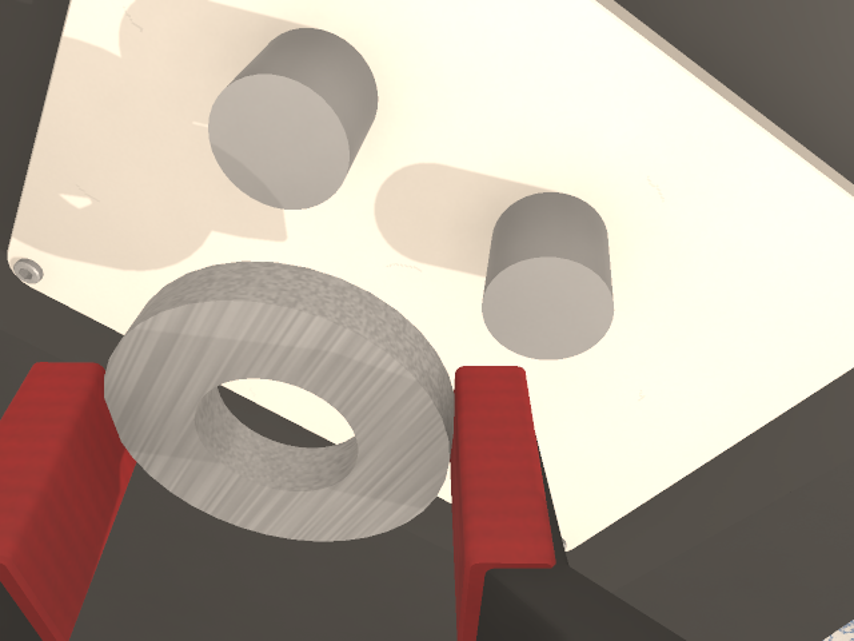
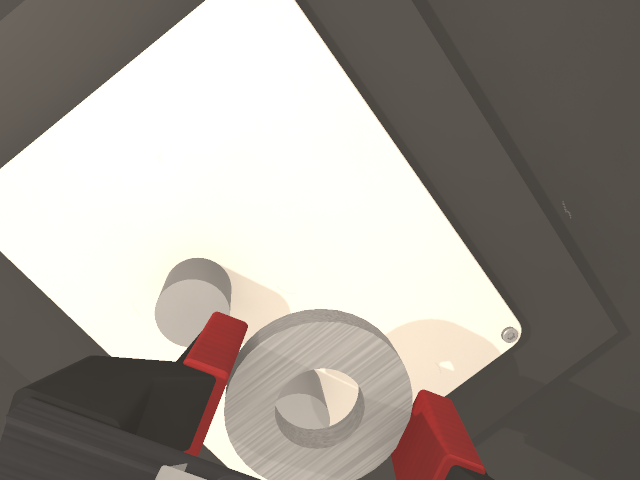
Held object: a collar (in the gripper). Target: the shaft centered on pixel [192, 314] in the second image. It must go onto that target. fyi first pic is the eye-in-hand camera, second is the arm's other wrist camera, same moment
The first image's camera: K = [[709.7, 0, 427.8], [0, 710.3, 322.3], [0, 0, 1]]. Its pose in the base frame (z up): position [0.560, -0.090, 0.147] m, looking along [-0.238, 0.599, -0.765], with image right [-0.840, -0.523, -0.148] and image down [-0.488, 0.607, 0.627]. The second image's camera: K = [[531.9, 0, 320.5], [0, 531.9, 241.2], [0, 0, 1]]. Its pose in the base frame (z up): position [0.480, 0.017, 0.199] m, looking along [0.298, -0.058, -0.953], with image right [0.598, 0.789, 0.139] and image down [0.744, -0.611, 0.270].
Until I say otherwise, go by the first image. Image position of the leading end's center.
[293, 395]

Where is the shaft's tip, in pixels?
[546, 311]

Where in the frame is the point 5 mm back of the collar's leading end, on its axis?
[282, 422]

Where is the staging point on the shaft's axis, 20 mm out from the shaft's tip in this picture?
[543, 400]

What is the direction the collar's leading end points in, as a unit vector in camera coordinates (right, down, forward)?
[0.13, -0.63, 0.77]

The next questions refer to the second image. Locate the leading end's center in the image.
[316, 391]

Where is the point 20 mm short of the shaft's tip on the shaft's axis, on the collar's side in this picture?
[185, 346]

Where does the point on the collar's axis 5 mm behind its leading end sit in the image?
[318, 402]

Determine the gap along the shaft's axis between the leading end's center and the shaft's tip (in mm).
24 mm

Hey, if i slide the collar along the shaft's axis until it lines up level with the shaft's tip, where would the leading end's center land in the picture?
[305, 347]

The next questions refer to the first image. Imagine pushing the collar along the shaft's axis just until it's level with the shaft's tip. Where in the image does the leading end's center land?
[336, 290]

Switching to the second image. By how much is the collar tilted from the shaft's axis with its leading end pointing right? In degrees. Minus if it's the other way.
1

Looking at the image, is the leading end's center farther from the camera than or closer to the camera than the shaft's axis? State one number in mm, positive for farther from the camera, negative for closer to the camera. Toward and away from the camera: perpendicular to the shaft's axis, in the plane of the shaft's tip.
12

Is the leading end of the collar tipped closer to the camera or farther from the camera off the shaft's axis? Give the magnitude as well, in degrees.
farther, 1°

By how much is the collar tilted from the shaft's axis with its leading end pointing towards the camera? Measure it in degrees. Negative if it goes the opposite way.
-1

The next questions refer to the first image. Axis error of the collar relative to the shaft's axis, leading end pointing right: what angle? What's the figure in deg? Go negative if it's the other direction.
-1
